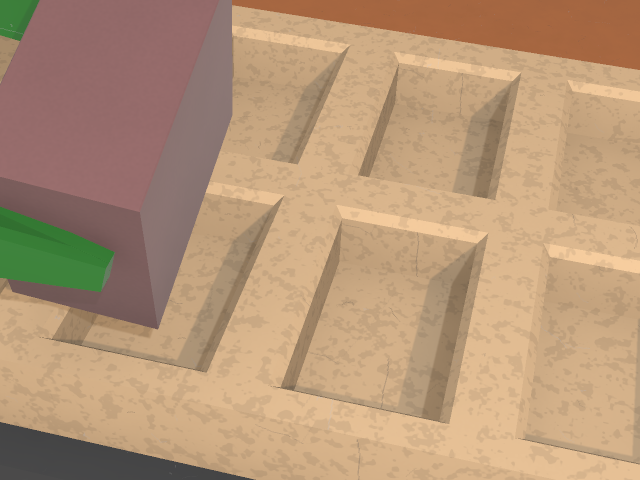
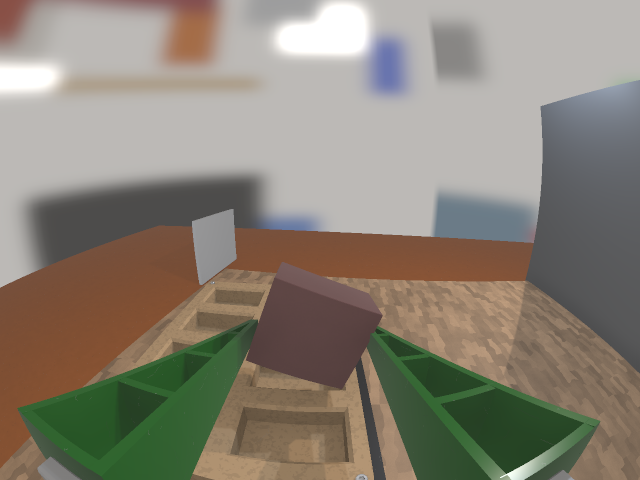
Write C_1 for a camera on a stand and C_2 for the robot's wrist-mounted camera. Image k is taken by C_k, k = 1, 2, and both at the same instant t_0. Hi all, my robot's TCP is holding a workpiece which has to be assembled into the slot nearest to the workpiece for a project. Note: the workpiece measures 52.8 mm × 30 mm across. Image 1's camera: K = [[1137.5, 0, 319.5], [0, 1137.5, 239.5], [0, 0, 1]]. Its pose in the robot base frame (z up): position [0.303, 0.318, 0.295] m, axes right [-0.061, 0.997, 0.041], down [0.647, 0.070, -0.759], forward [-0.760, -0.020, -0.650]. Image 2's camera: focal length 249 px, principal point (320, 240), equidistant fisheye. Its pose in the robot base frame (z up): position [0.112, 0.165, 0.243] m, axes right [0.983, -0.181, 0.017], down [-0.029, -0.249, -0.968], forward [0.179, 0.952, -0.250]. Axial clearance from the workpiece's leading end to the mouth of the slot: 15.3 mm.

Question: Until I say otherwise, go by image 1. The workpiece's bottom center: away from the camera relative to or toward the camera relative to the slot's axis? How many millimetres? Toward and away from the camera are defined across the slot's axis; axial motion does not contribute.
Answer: away, 2.8 mm
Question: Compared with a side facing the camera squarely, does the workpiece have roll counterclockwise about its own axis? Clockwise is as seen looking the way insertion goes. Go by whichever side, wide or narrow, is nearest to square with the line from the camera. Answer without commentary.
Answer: no
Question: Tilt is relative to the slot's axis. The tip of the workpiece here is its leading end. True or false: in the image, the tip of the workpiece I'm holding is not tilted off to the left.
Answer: True
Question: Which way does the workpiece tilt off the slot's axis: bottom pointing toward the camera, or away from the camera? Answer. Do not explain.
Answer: away
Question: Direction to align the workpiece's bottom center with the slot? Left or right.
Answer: right
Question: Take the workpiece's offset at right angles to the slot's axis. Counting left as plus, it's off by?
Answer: 7.9 mm
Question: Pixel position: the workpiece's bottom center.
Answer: (127, 199)
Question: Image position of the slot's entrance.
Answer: (170, 260)
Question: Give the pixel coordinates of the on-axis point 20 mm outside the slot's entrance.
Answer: (165, 187)
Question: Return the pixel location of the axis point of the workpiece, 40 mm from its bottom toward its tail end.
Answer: (108, 88)
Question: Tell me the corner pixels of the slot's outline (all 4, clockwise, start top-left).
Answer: (145, 174), (273, 198), (200, 363), (50, 331)
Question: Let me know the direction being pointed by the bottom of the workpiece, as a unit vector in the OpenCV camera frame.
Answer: [-0.06, 0.46, 0.88]
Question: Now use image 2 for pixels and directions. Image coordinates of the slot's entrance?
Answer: (297, 369)
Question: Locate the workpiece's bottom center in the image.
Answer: (296, 360)
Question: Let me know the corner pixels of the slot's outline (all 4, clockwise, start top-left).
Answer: (259, 351), (338, 354), (342, 388), (249, 383)
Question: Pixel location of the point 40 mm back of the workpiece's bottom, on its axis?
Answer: (322, 301)
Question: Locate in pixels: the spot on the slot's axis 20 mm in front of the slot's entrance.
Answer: (296, 345)
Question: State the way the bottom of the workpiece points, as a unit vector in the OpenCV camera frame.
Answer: [-0.37, 0.92, 0.12]
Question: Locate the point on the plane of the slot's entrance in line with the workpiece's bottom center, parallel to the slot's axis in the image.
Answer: (296, 378)
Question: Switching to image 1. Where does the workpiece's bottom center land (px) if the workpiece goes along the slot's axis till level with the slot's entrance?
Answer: (132, 254)
